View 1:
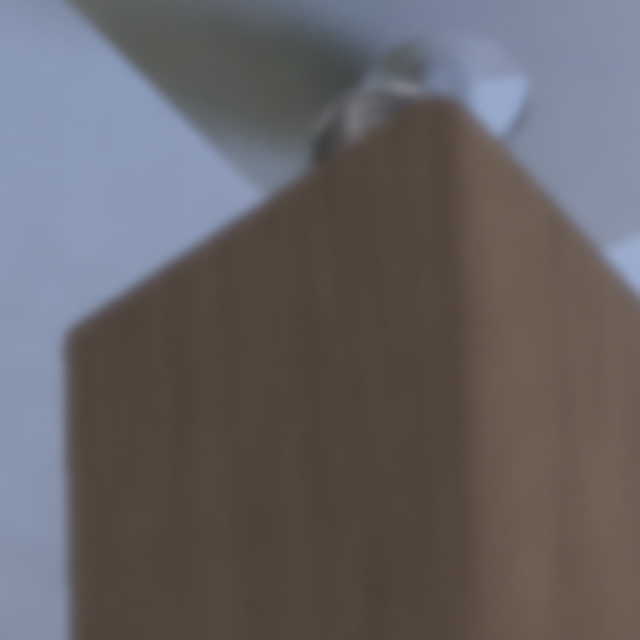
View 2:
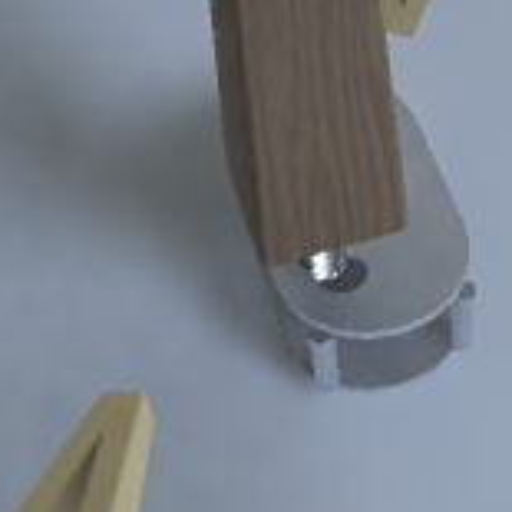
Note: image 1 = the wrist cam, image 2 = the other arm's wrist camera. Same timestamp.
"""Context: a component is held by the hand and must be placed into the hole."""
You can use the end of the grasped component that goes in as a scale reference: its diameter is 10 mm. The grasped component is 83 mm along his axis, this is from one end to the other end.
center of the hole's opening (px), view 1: (444,103)
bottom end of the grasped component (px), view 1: (389,145)
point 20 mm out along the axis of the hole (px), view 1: (455,302)
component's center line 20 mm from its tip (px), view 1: (396,351)
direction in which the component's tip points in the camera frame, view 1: [-0.02, -0.69, 0.73]
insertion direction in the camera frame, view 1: [-0.02, -0.69, 0.73]
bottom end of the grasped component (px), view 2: (323,260)
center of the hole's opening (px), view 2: (342,271)
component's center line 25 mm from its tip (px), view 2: (314,180)
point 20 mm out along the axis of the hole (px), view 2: (336,210)
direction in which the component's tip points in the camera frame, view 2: [-0.03, 0.60, 0.80]
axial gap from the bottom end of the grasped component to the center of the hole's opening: 3 mm
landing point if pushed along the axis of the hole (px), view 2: (324,269)
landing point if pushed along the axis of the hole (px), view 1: (388,114)
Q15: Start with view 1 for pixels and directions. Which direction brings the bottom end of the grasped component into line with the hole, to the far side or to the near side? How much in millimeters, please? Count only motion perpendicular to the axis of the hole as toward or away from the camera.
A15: 1 mm to the near side
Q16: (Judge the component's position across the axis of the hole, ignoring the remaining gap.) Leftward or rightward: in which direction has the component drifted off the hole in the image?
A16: Leftward
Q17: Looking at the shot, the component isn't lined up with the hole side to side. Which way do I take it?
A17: Right
